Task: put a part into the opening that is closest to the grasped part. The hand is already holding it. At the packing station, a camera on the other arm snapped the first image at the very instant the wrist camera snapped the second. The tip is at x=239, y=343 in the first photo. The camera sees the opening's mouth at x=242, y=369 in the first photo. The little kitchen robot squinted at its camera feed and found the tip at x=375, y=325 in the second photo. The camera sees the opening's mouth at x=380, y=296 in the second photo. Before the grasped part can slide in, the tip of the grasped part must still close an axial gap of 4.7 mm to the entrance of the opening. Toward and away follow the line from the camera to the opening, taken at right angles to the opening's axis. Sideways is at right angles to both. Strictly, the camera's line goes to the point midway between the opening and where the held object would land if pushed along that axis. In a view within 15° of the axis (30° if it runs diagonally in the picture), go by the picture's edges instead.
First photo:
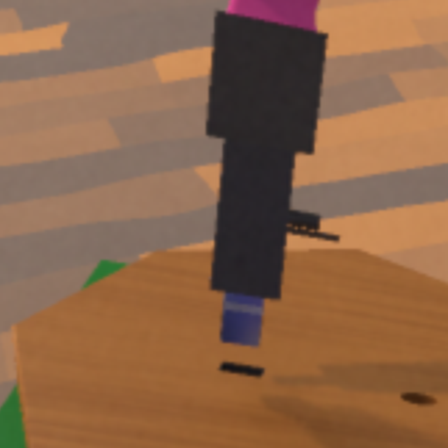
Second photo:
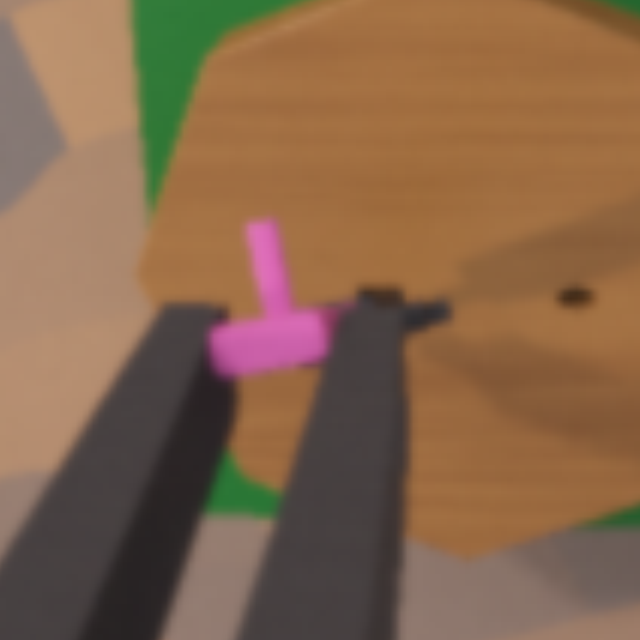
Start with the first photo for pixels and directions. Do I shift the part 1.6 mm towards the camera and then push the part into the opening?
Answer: No. That move goes the wrong way. Tilt the part's back end 5 degrees left and 24 degrees towards the camera, pivoting on its tip. Turn it 12 degrees clockwise, as seen from its back end. Shift the part 1.6 mm away from the camera. Then slide it straight in.
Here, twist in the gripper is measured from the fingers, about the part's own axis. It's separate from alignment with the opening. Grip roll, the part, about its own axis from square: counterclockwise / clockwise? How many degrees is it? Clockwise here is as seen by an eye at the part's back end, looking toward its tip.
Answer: Unclear from this view: somewhere between 10 degrees clockwise and 23 degrees counterclockwise. A closer look or another angle would help.
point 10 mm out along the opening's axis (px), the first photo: x=242, y=300
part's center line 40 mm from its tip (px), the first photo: x=272, y=13
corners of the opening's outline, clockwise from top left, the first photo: x=223, y=361, x=264, y=368, x=260, y=377, x=219, y=370
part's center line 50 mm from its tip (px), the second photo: x=286, y=340
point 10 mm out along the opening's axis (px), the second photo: x=367, y=333
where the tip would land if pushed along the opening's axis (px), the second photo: x=380, y=308
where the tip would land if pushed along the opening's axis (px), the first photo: x=239, y=375
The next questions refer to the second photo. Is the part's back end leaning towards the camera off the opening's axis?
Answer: yes
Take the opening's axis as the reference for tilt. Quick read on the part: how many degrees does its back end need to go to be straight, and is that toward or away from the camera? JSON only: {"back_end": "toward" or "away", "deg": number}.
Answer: {"back_end": "away", "deg": 23}
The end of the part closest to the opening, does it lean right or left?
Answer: It leans right.
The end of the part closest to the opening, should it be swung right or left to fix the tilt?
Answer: It should be swung left.
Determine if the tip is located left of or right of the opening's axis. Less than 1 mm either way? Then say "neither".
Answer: neither
